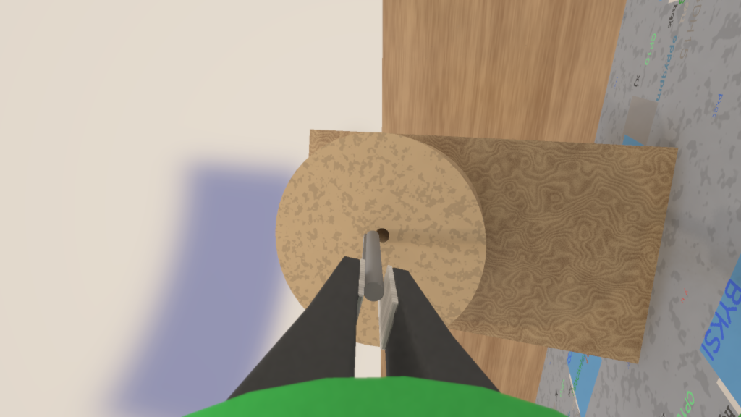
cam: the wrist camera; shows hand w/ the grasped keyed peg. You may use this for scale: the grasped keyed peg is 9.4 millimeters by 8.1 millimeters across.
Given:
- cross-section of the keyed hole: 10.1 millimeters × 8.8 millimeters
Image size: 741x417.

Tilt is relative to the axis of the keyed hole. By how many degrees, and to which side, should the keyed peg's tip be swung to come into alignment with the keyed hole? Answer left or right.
16 degrees, right
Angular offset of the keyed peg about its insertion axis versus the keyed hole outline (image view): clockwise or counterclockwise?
clockwise
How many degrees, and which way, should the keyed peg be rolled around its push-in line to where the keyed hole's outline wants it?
10° counterclockwise.
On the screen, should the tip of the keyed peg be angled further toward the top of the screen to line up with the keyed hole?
No
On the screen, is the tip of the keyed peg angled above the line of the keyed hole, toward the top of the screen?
Yes
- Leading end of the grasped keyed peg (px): (372, 236)
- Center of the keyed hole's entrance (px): (382, 235)
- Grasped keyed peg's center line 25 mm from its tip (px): (372, 248)
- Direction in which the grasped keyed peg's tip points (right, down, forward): [0.00, -0.18, 0.98]
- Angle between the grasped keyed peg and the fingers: 0°
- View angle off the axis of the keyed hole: 18°
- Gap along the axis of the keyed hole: 2.8 mm
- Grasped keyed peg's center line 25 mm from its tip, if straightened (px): (360, 245)
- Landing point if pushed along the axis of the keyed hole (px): (373, 235)
